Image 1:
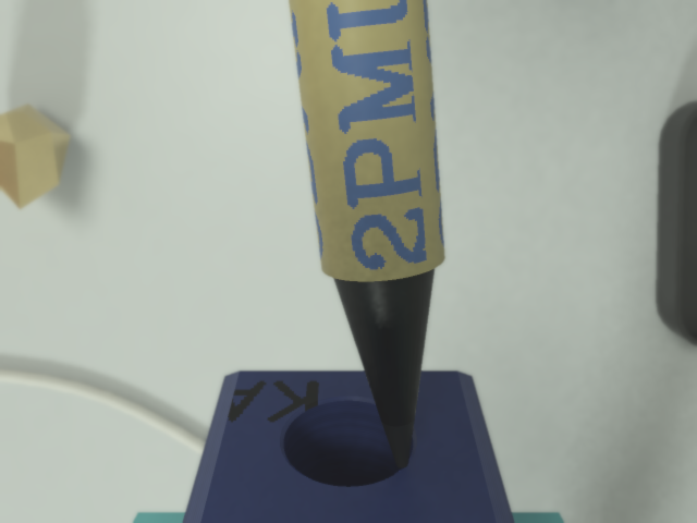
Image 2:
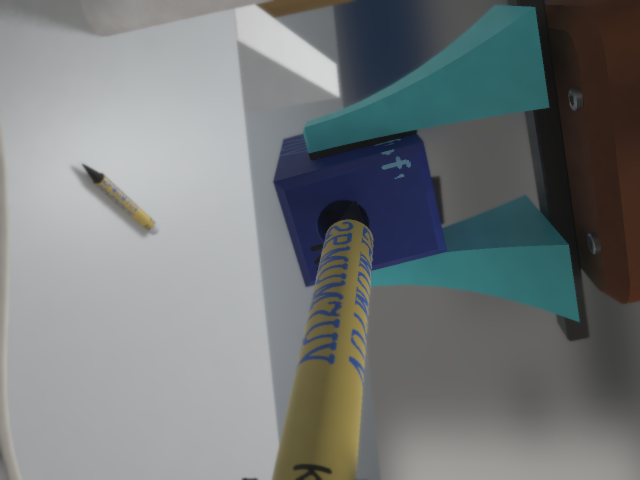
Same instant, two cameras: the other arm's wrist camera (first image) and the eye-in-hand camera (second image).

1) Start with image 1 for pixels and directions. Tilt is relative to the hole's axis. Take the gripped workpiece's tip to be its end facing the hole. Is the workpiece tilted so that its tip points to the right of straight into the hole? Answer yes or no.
yes
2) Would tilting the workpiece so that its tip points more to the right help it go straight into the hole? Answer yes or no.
no
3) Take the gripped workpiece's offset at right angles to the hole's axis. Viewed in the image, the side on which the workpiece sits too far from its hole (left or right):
Right
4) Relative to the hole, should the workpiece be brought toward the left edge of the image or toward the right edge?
It should be brought toward the left edge.
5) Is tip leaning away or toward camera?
toward
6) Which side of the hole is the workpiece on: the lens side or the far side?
the lens side
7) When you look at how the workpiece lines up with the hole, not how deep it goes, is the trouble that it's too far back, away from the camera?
No
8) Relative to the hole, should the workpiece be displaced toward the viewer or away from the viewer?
Away from the viewer
